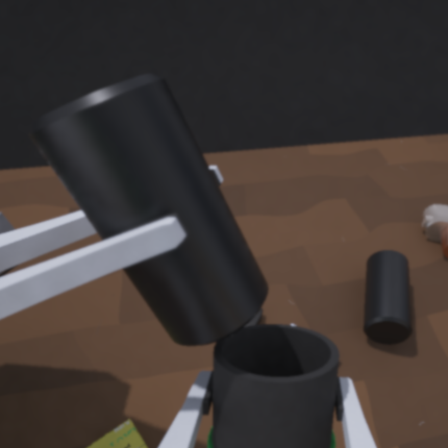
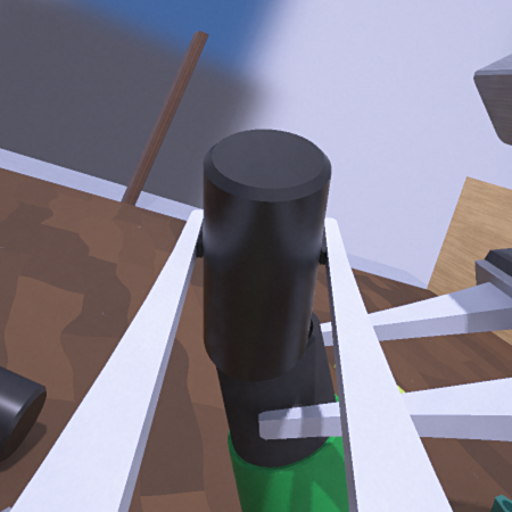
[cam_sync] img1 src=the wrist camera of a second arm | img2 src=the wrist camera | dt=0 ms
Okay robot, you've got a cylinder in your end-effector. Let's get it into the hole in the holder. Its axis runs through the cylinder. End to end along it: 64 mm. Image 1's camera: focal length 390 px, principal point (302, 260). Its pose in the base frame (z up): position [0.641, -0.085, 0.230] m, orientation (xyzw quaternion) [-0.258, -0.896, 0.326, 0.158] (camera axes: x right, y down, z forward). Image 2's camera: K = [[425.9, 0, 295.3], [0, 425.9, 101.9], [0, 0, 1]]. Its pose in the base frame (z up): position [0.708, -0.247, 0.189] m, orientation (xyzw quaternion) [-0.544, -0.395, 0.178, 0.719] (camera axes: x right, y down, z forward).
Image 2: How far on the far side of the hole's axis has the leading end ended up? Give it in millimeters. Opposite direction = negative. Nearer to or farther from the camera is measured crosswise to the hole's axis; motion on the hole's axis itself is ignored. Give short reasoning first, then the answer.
Image 2: leading end at (256, 333), hole at (267, 335)
Image 1: leading end at (222, 312), hole at (277, 348)
Let g be the gap along the axis, d the offset away from image 2's camera, and s the offset to the right in image 2
s ≈ -3.4 mm
In image 2 it looks 1.2 mm out along the axis: 0.89 g + 0.46 d + 0.01 s = 1.2
In image 1 it looks -16.9 mm across the axis (right is positive): 1.0 d + 0.08 s = -16.9
Solving: g = 10.0 mm, d = -16.6 mm
Final answer: -16.6
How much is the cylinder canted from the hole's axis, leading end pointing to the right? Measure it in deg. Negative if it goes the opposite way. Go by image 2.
-11
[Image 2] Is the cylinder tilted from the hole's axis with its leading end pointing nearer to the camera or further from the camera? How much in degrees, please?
Further, 27°
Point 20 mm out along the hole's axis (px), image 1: (280, 285)
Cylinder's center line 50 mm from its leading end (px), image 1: (128, 154)
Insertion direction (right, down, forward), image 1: [-0.06, 0.97, 0.23]
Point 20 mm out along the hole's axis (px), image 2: (255, 278)
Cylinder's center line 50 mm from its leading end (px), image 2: (265, 200)
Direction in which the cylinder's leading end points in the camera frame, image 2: [-0.09, 0.91, 0.40]
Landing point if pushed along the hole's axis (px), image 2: (262, 365)
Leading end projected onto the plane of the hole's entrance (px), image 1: (221, 343)
